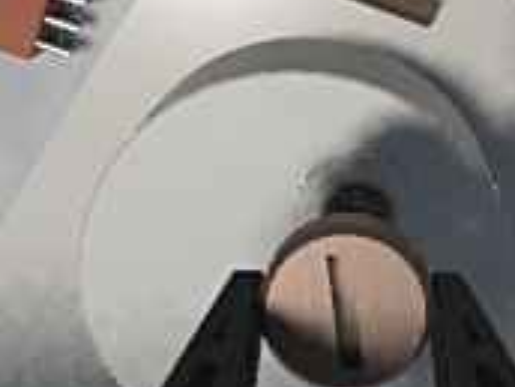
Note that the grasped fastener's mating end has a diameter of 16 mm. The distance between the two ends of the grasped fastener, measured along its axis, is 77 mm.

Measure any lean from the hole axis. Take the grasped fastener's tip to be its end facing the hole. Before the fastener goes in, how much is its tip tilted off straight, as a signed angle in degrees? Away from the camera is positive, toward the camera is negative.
+10°

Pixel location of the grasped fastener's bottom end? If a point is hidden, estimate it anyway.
[354, 220]

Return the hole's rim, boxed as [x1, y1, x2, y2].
[326, 186, 391, 247]

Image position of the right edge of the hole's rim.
[391, 218]

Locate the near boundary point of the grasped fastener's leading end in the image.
[355, 192]

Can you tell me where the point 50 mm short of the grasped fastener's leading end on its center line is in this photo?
[349, 272]

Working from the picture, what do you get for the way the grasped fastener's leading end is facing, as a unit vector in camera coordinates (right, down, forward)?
[0.02, -0.27, 0.96]

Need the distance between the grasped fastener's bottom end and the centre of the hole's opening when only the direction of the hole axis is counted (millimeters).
2 mm

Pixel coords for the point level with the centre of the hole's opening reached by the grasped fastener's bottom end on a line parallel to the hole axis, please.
[354, 217]
